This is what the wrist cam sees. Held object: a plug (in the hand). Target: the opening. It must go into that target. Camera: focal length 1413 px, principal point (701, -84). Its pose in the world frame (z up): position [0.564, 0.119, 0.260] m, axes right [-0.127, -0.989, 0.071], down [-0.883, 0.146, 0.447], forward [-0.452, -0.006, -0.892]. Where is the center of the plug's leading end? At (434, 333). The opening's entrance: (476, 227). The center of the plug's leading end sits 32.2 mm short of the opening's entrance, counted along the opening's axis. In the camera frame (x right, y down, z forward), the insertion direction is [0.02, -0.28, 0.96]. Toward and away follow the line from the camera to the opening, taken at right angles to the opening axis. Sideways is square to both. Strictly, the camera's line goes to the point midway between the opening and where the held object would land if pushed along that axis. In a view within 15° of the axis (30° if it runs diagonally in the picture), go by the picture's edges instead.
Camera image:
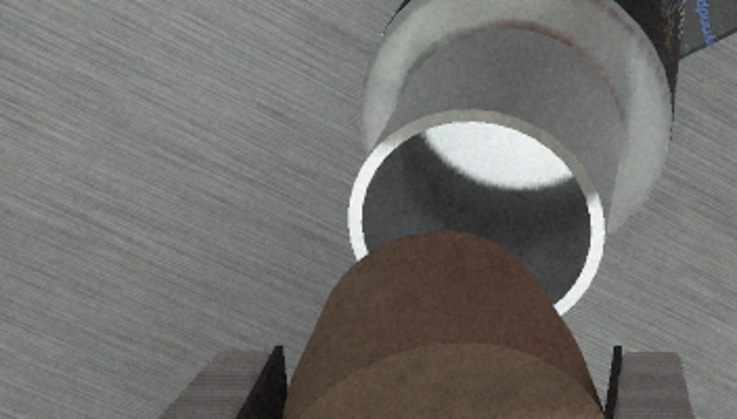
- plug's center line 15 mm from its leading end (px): (440, 415)
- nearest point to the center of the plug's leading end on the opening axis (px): (424, 372)
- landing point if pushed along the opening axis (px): (485, 194)
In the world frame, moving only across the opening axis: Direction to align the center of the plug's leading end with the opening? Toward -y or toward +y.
+y
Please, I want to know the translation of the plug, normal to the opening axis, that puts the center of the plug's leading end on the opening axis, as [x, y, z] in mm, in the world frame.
[-4.6, 2.0, 0.7]
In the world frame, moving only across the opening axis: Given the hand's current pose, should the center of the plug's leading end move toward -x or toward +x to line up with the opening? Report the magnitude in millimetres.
-x, 4.6 mm
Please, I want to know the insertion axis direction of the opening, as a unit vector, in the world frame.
[-0.19, -0.07, -0.98]
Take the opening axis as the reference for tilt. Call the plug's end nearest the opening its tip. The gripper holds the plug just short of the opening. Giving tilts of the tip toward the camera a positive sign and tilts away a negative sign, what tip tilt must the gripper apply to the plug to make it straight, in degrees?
+6°
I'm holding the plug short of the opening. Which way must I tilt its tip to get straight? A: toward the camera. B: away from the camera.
A
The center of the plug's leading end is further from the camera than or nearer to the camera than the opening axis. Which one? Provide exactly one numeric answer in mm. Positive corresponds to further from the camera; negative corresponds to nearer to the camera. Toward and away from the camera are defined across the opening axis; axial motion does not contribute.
-5.0
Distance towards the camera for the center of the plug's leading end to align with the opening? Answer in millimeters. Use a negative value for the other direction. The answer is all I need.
-5.0
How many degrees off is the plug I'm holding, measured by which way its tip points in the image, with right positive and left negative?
-13°
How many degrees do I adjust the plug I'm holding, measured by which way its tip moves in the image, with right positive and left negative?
13°
